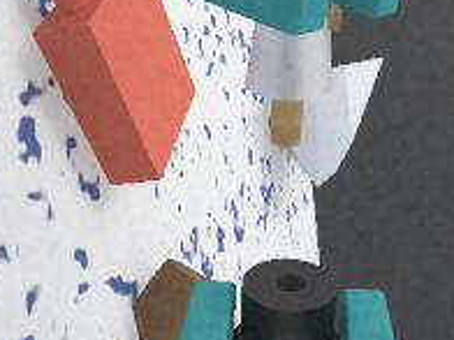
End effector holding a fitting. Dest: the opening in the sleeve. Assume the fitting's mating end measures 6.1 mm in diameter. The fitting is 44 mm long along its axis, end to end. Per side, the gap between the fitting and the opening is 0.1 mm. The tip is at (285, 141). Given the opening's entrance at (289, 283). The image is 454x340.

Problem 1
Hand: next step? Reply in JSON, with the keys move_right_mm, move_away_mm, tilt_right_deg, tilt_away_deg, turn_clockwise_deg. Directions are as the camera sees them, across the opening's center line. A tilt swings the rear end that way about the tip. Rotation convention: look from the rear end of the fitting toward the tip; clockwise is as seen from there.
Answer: {"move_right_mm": 2.2, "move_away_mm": -2.5, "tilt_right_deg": -1, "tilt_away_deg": 4, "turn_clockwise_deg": 0}

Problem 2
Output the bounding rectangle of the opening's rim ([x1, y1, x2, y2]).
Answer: [273, 274, 305, 291]

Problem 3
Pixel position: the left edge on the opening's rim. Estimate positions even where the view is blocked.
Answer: (273, 282)

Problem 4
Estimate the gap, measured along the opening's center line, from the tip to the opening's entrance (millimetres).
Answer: 29

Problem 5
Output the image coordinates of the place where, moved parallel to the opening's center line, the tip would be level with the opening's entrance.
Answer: (278, 275)

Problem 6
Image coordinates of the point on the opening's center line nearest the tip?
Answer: (297, 146)

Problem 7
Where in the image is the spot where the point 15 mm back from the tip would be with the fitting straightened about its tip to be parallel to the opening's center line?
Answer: (289, 64)
